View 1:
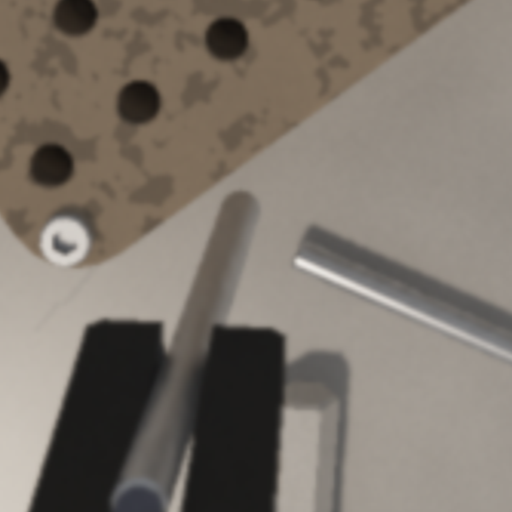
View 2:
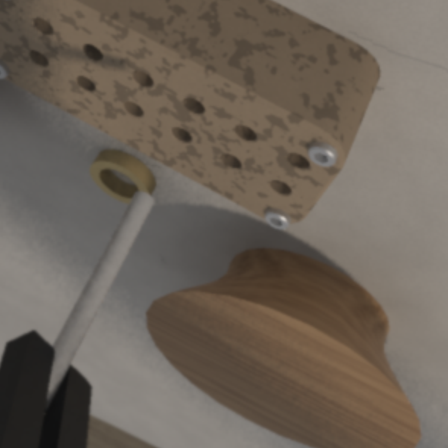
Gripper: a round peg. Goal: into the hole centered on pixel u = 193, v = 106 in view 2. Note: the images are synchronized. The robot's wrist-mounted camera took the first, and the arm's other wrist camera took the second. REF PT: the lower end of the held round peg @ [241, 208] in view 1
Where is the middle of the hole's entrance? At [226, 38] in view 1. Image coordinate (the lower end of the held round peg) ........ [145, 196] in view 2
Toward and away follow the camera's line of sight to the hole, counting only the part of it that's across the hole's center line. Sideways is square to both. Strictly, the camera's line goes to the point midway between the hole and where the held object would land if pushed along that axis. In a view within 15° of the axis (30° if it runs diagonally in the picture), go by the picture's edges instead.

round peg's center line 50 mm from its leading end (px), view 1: [155, 461]
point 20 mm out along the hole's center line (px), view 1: [203, 80]
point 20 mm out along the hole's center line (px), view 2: [153, 175]
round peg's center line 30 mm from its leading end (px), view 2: [71, 335]
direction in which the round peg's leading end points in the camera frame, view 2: [0.39, -0.66, 0.65]
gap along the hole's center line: 31.4 mm
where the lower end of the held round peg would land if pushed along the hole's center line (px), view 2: [211, 82]
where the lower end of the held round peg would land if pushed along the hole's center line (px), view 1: [272, 124]
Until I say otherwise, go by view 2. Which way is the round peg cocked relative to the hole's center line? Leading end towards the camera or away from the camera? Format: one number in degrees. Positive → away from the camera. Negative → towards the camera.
2
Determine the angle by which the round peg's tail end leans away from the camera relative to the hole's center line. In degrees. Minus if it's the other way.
-2
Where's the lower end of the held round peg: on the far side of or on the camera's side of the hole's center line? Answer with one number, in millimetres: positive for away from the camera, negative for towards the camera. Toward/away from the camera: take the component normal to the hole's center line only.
-11.6
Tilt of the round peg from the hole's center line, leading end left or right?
left
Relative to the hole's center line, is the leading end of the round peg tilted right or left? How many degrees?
left, 2°
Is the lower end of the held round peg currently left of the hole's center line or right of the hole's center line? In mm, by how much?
right, 0.7 mm
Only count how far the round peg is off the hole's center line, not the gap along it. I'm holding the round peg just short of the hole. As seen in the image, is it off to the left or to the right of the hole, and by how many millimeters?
To the right, 0.7 mm
